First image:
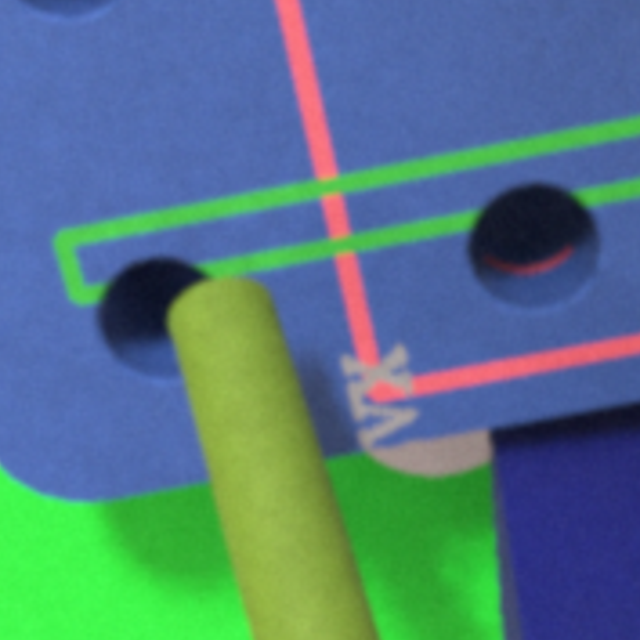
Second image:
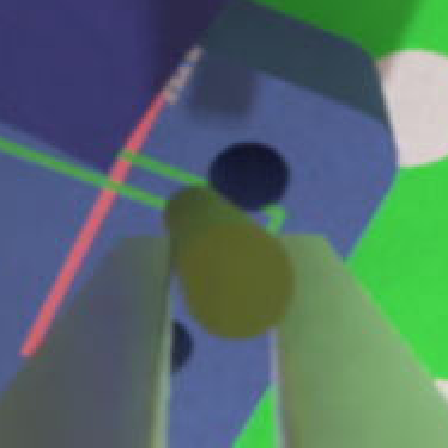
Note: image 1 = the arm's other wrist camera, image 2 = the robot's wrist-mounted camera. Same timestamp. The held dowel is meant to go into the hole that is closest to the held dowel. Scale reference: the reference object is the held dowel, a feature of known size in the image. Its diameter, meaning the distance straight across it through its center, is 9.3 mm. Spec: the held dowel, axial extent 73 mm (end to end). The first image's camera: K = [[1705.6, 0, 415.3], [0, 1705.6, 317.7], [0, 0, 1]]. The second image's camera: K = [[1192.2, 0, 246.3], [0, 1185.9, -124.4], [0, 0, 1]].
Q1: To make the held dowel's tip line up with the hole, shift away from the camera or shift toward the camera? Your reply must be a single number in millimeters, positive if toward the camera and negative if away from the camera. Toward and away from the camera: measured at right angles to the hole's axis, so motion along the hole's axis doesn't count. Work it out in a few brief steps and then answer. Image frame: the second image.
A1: The second image: tip at [194, 218], hole at [248, 177]
The first image: tip at [221, 312], hole at [164, 321]
Let g be the gap along the axis, d the offset away from the second image's camera, and s the offset to the right in the second image
s ≈ -7.8 mm
In the second image it looks 5.4 mm out along the axis: 0.58 g + 0.81 d + 0.03 s = 5.4
In the first image it looks -2.2 mm out along the axis: 0.38 g - 0.52 d + 0.76 s = -2.2
Solving: g = 9.8 mm, d = 0.0 mm
Answer: 0.0
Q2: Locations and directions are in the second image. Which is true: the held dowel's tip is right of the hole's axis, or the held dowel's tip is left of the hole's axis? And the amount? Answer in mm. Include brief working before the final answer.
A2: Tip at [194, 218], hole at [248, 177]
Gap along the axis ≈ 9.7 mm
Pushed straight in, it lands at [196, 177]
Its miss has a component of 52.8 px left
Scale that way ≈ 6.73 px/mm
Offset = 52.8 / 6.73 = 7.8 mm
Answer: left, 7.8 mm
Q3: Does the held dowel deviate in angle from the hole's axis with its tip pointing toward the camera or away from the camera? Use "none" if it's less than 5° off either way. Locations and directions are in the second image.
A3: away
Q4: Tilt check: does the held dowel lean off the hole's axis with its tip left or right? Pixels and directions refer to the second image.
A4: left
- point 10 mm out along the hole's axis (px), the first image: [150, 362]
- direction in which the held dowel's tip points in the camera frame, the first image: [-0.28, -0.75, 0.59]
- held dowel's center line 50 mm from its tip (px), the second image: [218, 253]
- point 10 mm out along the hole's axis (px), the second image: [250, 220]
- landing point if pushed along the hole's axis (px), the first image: [230, 274]
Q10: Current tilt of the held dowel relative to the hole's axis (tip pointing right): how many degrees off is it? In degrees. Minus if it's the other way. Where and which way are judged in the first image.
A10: -24
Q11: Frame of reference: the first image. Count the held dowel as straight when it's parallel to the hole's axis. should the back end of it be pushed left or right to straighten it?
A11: left
